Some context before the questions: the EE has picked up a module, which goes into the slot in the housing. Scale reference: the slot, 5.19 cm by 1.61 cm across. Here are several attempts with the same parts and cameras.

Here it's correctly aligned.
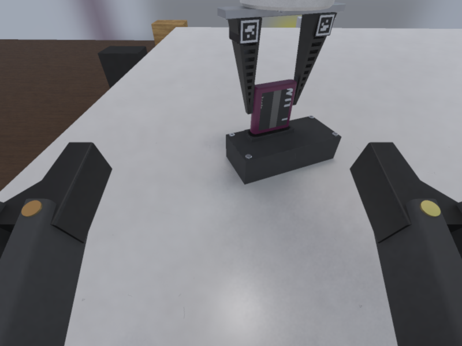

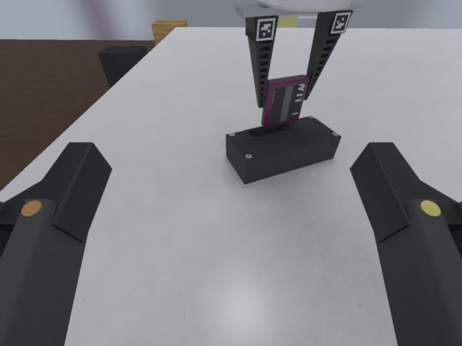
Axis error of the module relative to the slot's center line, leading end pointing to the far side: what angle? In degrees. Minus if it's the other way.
4
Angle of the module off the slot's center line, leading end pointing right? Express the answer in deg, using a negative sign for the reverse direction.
-1
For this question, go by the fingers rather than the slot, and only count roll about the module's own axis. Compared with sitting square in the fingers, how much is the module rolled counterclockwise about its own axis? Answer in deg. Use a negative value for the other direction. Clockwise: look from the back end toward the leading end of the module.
0
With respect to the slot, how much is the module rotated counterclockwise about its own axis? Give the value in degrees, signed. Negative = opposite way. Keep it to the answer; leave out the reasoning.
-3
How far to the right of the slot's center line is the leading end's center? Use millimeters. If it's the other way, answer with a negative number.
10.6
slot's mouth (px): (269, 129)

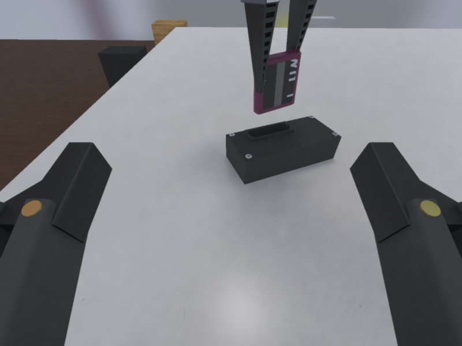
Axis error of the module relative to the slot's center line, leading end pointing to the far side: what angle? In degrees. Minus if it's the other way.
2
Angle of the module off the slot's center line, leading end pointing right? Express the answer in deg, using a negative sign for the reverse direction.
3
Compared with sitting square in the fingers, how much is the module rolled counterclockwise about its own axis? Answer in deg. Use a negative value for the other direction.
-23
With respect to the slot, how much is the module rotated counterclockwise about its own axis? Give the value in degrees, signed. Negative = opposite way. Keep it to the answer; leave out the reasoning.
3
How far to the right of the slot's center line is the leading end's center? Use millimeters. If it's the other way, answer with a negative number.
1.8
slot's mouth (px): (269, 129)

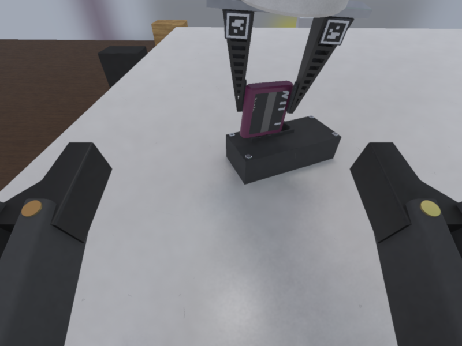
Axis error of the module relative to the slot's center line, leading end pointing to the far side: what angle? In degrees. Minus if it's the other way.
1
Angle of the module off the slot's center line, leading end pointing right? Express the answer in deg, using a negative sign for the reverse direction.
-5
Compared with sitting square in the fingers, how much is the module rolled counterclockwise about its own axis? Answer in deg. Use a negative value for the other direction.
20
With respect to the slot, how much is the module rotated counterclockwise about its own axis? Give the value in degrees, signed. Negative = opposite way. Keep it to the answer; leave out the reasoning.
1
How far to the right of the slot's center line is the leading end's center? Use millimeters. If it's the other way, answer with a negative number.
-9.1
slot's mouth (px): (269, 129)

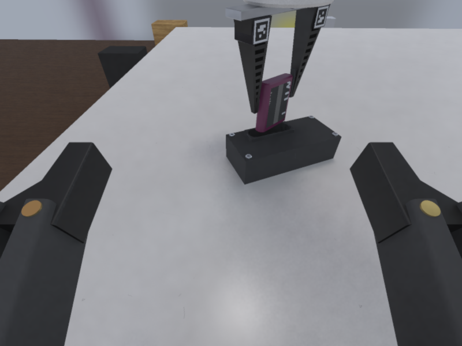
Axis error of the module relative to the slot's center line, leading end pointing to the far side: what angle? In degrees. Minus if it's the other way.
-3
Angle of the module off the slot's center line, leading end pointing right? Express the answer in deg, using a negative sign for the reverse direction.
0
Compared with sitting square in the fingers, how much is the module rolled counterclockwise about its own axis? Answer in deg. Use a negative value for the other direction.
8
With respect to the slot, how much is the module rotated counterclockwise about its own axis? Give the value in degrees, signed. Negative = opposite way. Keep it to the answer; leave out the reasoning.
24
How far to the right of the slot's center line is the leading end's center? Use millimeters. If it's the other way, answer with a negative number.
0.7
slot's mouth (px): (269, 129)

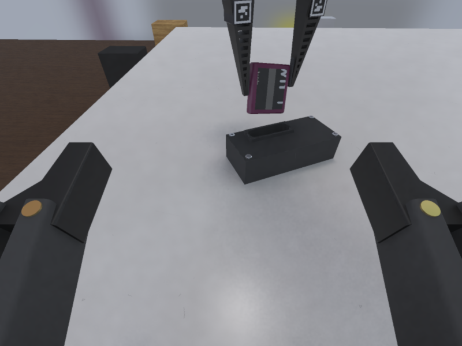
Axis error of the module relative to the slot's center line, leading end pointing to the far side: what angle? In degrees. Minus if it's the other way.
-19
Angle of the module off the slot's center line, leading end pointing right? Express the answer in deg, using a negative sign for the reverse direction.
1
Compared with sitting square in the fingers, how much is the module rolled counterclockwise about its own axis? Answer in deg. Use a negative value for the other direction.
2
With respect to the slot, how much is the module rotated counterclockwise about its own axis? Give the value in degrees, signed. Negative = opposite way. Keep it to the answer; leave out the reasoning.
0
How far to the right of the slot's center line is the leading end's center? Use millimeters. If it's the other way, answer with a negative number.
-6.7
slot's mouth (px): (269, 129)

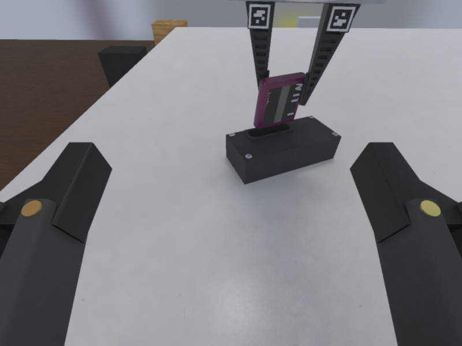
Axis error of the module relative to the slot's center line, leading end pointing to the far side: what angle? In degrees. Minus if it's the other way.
9
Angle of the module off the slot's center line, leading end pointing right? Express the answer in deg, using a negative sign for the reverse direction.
-5
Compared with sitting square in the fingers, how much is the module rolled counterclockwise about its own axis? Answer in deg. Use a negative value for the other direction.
29
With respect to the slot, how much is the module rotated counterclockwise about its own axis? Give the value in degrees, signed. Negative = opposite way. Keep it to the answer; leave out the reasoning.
-1
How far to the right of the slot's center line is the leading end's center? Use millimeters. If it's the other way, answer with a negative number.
3.6
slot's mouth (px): (269, 129)
